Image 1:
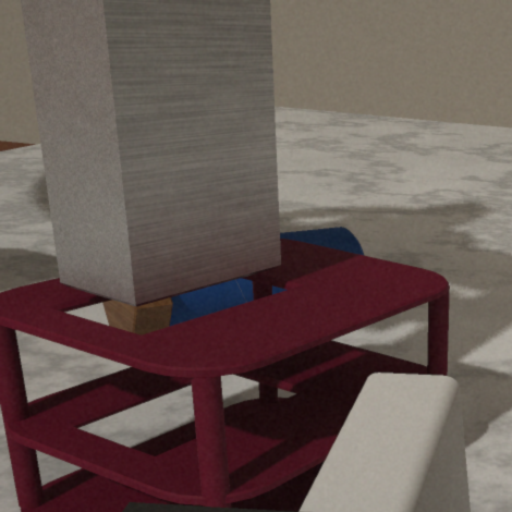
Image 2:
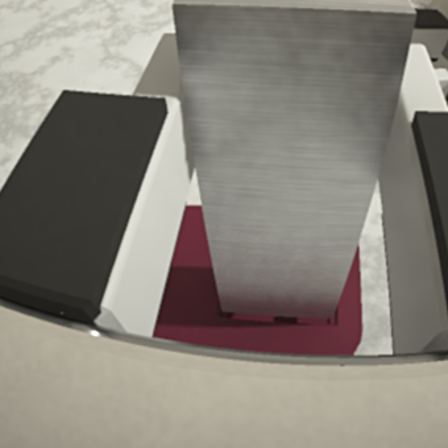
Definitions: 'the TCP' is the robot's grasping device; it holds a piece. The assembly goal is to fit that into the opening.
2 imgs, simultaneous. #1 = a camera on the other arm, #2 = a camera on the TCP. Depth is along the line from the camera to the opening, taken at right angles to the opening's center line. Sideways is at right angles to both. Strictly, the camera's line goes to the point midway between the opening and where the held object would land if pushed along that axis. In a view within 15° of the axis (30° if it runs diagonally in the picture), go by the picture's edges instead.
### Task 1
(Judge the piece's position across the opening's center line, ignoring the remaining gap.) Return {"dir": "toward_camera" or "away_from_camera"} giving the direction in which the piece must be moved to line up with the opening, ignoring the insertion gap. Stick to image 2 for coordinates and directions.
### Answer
{"dir": "away_from_camera"}
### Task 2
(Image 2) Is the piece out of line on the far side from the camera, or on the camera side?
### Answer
On the camera side, 1.3 mm.
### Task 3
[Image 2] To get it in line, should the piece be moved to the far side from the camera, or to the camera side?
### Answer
To the far side from the camera, 1.3 mm.
